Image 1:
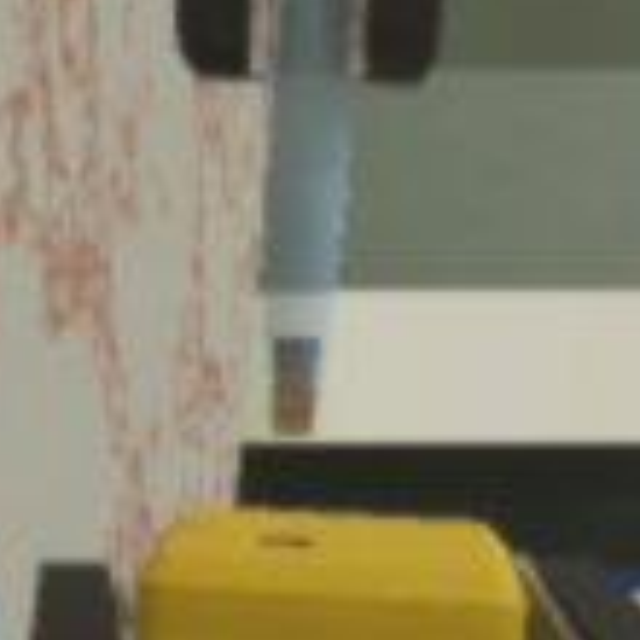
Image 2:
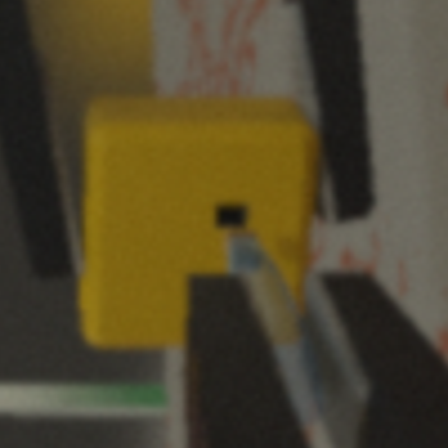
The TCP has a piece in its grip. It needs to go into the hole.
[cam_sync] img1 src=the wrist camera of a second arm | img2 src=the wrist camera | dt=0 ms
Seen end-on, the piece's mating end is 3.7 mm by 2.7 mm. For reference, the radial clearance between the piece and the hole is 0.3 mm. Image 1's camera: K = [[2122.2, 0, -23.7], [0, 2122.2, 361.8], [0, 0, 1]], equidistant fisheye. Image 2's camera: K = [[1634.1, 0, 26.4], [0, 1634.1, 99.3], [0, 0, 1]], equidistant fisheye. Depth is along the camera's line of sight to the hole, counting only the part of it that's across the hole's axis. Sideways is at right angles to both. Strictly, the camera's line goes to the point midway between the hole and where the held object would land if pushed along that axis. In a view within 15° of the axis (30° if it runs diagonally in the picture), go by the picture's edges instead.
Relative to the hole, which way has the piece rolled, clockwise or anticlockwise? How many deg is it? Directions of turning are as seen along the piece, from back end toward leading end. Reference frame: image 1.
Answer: Hard to tell from this view: somewhere between 17° clockwise and 25° anticlockwise. A closer look or another angle would help.

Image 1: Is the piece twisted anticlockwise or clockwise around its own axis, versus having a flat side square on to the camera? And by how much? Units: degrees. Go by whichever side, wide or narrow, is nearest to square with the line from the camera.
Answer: Hard to tell from this view: somewhere between 13° clockwise and 48° anticlockwise. A closer look or another angle would help.

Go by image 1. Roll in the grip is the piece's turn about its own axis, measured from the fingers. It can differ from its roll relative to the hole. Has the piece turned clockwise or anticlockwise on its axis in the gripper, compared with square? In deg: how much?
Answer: Unclear from this view: somewhere between 20° clockwise and 21° anticlockwise. I'd look again from closer, or from another side.
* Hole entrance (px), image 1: [286, 541]
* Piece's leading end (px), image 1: [292, 435]
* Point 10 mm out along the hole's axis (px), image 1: [292, 423]
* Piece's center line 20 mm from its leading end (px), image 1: [303, 195]
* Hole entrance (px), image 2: [231, 215]
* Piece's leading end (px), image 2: [239, 238]
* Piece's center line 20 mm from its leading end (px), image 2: [261, 297]
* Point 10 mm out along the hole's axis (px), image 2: [240, 241]
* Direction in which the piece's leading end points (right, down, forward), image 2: [-0.01, -0.27, 0.96]
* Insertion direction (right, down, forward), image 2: [-0.01, -0.27, 0.96]
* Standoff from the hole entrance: 9.0 mm
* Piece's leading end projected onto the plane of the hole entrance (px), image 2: [231, 215]
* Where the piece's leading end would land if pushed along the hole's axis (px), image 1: [286, 541]

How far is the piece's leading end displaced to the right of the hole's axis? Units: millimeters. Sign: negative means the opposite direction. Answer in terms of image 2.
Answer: 0.0

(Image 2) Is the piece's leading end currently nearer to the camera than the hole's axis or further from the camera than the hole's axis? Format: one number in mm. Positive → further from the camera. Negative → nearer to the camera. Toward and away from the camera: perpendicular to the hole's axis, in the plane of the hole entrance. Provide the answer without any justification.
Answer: 0.0
